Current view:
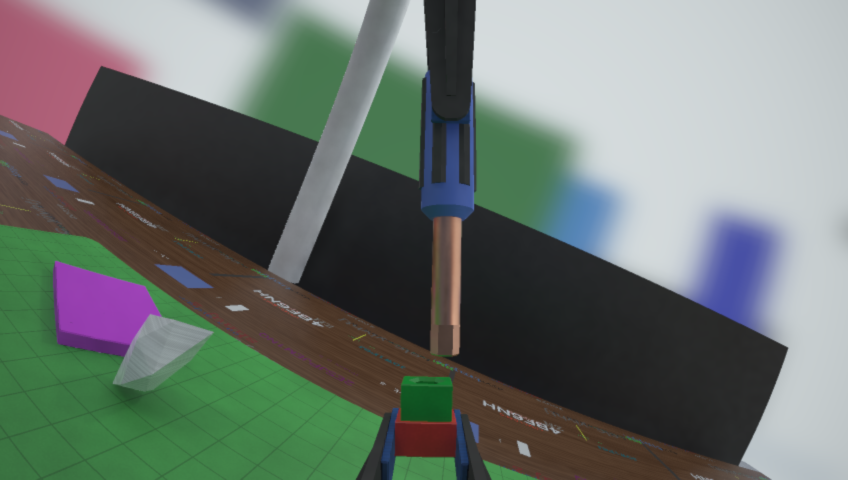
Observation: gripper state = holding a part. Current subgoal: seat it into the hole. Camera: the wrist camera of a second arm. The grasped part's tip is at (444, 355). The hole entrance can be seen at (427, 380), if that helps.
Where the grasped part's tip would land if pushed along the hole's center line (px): (443, 382)
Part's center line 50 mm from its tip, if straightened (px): (447, 201)
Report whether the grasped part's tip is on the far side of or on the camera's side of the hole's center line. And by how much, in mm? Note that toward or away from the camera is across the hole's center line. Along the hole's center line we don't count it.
Camera's side, 2.0 mm
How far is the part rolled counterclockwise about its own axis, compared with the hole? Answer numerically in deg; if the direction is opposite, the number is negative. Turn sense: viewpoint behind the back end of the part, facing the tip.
0
